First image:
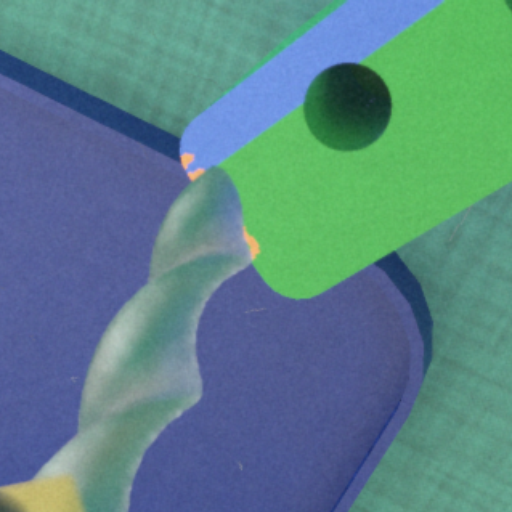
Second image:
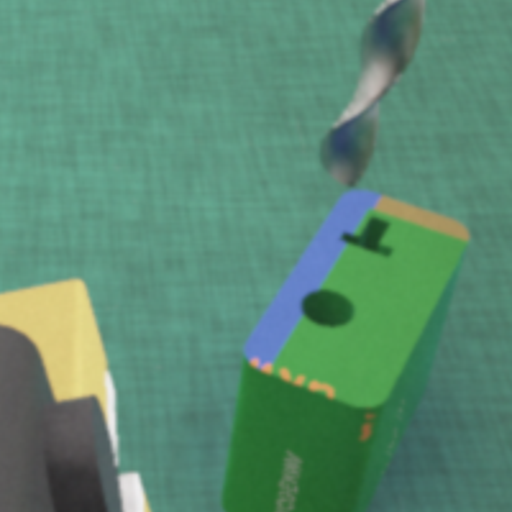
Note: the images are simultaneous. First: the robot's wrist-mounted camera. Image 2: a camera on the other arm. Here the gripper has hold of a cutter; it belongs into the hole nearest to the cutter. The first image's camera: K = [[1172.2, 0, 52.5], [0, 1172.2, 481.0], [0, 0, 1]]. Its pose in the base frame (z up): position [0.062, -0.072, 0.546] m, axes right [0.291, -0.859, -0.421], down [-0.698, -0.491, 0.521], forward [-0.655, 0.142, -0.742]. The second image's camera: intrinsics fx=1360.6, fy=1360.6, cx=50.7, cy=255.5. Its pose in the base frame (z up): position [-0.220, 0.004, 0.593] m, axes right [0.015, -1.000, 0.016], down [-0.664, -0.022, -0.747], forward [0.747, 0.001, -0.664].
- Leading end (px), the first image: (221, 209)
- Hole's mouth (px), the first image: (347, 107)
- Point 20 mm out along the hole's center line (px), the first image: (309, 153)
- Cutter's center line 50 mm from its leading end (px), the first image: (107, 464)
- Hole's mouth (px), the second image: (327, 308)
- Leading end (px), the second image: (337, 171)
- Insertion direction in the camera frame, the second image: [-0.02, 0.75, 0.66]
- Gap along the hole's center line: 41 mm
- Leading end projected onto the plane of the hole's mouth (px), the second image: (309, 314)
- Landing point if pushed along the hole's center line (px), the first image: (312, 108)
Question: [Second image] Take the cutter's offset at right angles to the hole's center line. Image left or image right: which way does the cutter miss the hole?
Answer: Image left
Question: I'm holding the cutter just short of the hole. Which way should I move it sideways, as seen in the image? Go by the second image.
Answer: Right.
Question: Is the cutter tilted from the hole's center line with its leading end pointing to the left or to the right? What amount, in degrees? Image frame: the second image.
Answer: Left, 8 deg
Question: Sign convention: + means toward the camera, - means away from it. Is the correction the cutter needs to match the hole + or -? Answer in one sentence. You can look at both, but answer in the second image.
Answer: The correction is -.
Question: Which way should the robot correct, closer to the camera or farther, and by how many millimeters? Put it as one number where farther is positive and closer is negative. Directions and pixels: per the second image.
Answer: +3 mm
